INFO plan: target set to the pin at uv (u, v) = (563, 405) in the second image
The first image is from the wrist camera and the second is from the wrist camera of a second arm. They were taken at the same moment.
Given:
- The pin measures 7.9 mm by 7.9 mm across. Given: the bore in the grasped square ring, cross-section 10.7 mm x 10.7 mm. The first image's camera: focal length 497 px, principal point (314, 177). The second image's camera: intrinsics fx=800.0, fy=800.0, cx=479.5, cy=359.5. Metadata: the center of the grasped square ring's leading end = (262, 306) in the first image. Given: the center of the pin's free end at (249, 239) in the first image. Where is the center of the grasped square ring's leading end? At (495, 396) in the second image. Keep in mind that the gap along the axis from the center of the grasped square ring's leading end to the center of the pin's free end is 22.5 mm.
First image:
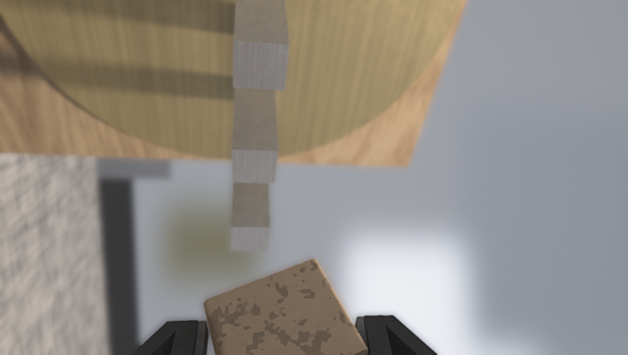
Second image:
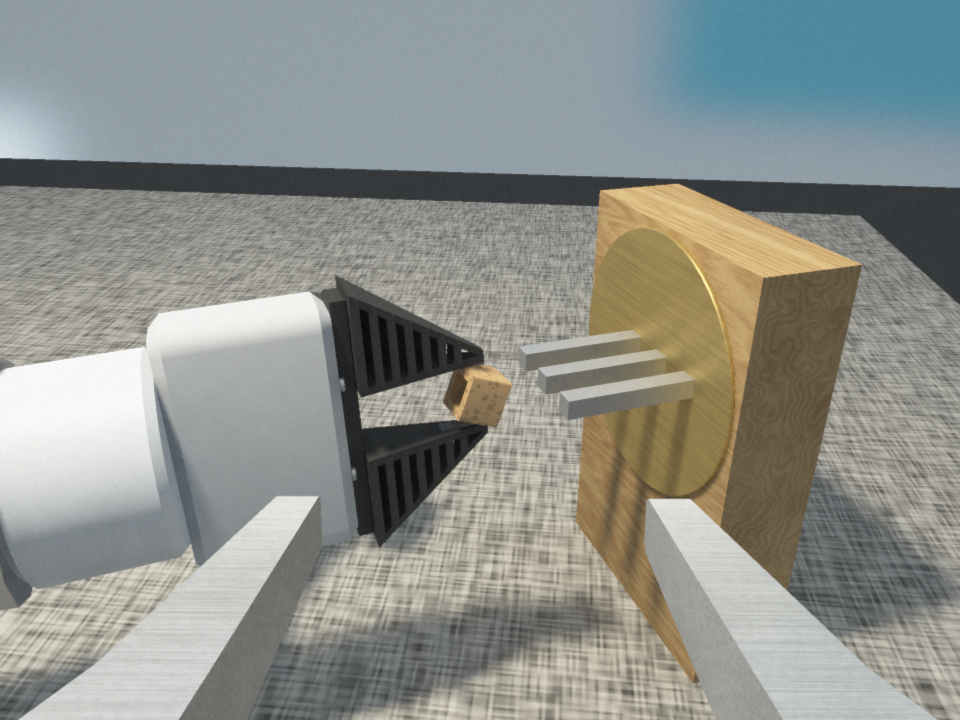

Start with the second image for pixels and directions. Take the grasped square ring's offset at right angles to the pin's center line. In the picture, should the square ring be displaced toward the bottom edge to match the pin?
Yes
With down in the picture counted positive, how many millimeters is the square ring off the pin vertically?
-7.5 mm
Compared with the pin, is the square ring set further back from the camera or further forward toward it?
Further back
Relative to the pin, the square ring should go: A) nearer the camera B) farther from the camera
A
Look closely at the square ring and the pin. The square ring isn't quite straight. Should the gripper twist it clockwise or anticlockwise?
clockwise
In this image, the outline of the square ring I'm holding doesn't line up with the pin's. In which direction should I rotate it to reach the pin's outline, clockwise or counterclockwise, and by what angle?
Clockwise, 5°.
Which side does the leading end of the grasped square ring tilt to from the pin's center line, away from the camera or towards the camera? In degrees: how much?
Away, 12°
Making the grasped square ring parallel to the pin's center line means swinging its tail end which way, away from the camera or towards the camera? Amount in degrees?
Away, 12°
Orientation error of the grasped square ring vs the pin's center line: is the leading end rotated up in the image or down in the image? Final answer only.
Down
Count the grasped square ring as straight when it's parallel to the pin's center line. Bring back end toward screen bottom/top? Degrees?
Toward screen bottom, 18°
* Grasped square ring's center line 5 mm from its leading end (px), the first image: (275, 333)
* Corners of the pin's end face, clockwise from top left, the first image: (230, 226), (270, 227), (268, 251), (230, 251)
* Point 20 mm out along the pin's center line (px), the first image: (249, 328)
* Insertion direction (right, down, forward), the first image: [-0.09, -0.70, 0.71]
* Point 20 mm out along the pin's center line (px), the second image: (513, 414)
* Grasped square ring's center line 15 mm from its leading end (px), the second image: (459, 390)
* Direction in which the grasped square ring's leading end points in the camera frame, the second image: [0.87, 0.19, 0.45]
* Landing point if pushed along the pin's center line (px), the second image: (551, 387)
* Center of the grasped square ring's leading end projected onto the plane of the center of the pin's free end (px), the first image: (261, 201)
